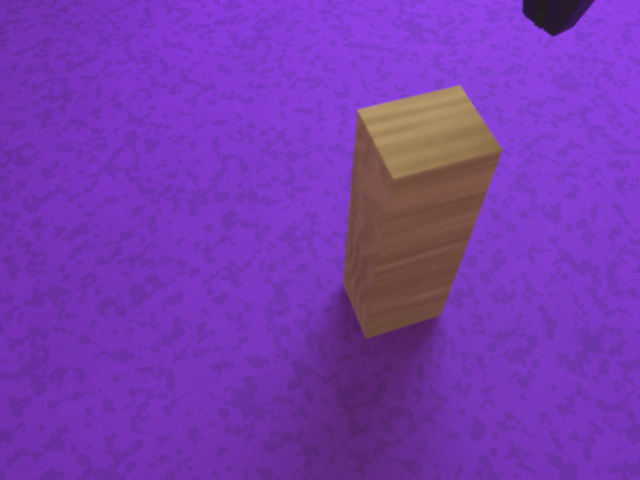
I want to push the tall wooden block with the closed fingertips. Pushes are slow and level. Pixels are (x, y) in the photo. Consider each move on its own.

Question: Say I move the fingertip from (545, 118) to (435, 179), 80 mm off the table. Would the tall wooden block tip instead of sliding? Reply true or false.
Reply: true

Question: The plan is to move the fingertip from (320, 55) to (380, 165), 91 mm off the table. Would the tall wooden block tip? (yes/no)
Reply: yes
